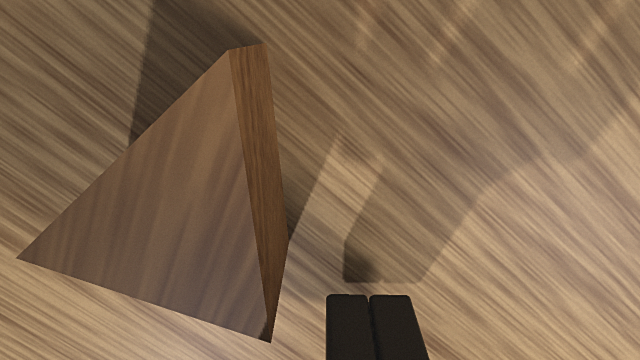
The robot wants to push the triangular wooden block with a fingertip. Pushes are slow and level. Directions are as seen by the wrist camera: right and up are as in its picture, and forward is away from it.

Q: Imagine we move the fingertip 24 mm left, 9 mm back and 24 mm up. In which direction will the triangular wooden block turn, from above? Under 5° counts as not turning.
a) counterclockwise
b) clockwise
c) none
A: b

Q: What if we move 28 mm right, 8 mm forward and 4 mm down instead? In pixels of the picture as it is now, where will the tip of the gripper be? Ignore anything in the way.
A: (471, 319)
